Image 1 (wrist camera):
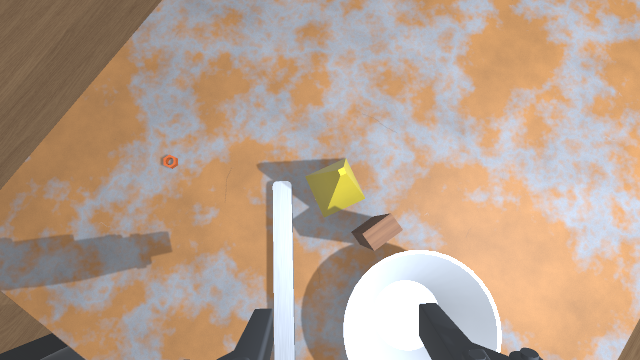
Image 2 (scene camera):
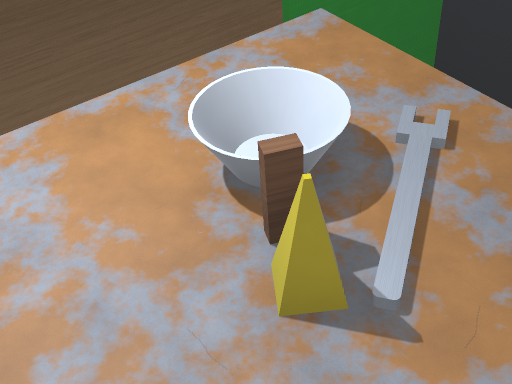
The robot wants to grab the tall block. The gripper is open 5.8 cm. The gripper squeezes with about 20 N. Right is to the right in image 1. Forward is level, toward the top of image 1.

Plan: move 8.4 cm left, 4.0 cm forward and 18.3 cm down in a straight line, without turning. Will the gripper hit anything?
No.
